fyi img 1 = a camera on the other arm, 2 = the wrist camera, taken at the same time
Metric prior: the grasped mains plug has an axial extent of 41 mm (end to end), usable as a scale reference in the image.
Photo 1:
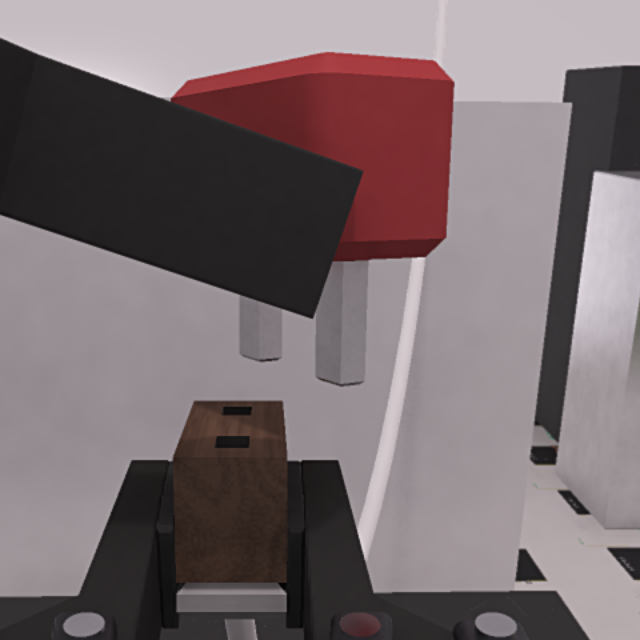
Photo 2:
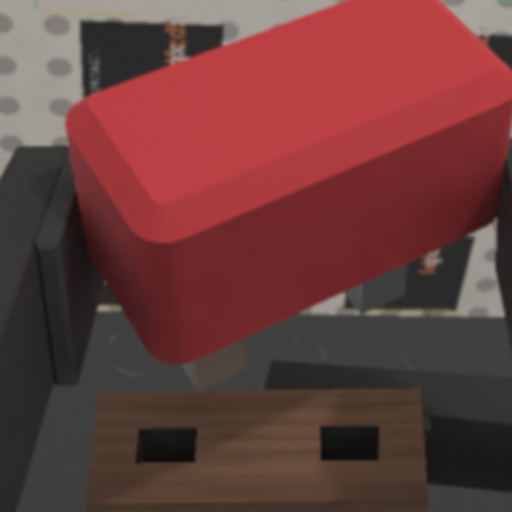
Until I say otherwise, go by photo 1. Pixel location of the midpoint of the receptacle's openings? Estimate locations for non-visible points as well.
(234,425)

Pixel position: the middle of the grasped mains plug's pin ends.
(297,369)

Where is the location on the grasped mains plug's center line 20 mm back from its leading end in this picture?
(298,229)

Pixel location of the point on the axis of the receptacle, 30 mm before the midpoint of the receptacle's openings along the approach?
(233,225)

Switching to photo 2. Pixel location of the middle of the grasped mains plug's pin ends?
(296,332)

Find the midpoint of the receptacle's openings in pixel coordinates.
(258,444)

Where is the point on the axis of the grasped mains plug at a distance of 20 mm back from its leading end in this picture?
(295,221)

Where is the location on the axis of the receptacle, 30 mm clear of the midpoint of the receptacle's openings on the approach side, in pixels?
(245,286)

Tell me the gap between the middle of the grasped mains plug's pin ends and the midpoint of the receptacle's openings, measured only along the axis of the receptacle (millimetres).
9.4 mm

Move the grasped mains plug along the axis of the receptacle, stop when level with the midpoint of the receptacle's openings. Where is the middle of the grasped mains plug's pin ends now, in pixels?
(298,378)

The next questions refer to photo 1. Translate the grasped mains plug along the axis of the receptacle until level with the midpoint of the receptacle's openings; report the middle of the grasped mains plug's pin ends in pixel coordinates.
(296,432)

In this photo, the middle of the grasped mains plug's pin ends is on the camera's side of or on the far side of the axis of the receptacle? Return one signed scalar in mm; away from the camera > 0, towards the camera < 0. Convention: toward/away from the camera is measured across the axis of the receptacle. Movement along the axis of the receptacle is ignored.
-4.8

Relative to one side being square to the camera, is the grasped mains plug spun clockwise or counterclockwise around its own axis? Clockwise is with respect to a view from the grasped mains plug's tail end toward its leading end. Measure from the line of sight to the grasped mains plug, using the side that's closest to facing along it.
Counterclockwise

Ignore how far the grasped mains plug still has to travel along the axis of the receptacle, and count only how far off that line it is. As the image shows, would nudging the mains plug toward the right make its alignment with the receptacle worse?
Yes

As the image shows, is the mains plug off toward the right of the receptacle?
Yes

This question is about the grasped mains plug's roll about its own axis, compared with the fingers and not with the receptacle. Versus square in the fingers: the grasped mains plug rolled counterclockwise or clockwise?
Counterclockwise

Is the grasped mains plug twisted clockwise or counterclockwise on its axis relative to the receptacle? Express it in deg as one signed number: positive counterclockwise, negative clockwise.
+30

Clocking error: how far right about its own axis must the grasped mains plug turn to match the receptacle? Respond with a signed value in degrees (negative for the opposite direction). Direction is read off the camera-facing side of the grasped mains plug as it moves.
-30

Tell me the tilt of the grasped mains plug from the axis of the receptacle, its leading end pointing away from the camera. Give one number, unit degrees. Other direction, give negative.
+1
